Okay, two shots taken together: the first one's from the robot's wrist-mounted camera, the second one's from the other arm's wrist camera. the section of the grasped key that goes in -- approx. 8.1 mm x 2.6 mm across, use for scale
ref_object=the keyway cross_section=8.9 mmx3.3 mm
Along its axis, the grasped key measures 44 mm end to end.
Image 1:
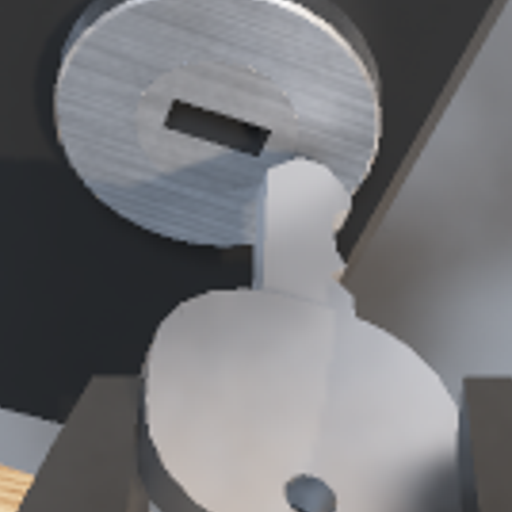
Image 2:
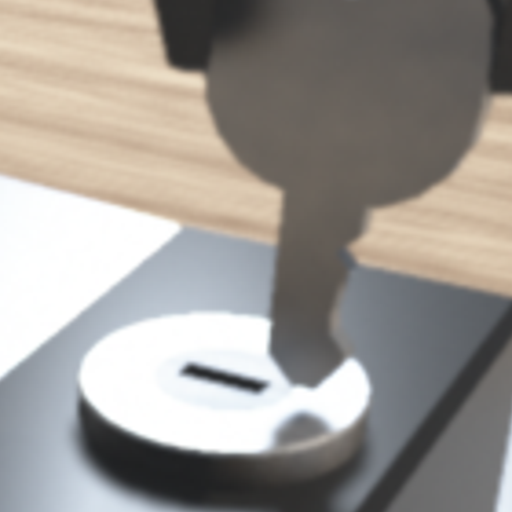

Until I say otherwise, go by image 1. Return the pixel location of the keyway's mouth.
[217, 128]
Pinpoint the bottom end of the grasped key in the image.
[307, 172]
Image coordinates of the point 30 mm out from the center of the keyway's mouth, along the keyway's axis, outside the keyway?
[191, 386]
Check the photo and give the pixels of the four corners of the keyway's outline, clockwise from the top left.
[173, 98], [271, 129], [258, 157], [162, 126]
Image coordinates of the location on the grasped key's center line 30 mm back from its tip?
[303, 423]
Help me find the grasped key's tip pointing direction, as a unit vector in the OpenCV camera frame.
[0.01, -0.75, 0.66]
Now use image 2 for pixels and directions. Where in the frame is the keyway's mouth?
[223, 378]
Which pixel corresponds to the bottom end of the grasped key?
[307, 384]
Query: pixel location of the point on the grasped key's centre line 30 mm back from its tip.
[346, 68]
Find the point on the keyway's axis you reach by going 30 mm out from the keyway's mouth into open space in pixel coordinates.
[247, 75]
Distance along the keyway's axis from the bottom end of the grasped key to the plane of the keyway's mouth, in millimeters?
2 mm
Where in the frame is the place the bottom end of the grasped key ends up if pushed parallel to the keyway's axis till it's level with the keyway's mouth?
[305, 400]
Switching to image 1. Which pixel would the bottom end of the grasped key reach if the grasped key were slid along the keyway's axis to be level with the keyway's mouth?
[307, 160]
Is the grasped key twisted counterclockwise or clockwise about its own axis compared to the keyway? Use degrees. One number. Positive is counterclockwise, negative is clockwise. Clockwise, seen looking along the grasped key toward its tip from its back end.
0
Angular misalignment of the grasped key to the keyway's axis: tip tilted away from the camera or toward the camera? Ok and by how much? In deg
away, 2 degrees
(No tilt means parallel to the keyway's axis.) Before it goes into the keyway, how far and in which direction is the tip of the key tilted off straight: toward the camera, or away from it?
2° away from the camera
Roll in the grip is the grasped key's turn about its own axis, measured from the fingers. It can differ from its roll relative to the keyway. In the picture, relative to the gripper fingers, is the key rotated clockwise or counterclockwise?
It's rotated clockwise.
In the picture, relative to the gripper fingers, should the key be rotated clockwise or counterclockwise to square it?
It should be rotated counterclockwise.
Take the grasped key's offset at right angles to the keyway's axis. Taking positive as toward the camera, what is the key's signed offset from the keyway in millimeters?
-3 mm
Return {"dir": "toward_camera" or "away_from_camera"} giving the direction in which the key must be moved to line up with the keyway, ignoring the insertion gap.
{"dir": "toward_camera"}
